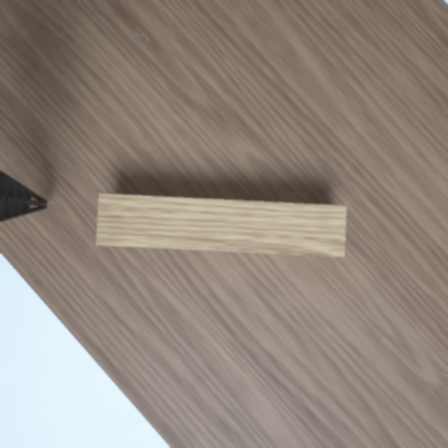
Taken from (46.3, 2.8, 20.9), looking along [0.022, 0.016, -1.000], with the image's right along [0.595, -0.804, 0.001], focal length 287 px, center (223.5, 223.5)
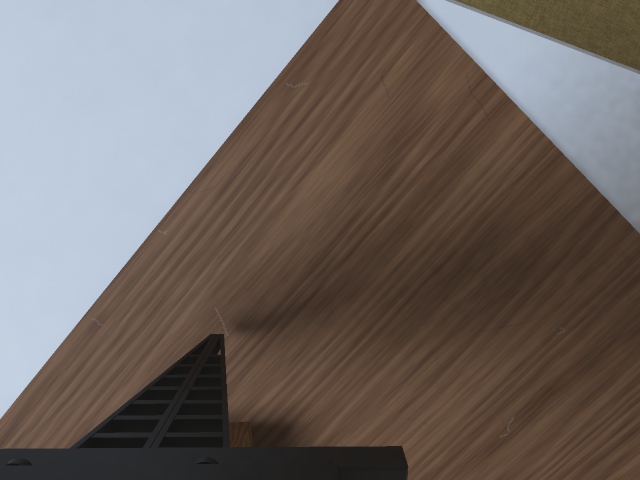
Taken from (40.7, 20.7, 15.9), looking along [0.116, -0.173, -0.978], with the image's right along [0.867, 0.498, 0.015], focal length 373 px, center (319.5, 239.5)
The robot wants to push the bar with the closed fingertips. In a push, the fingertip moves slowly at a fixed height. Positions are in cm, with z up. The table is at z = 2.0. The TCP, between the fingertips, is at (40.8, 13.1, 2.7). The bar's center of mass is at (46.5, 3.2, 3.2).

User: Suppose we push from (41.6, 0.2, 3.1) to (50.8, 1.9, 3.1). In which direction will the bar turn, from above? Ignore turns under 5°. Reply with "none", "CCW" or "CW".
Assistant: CCW
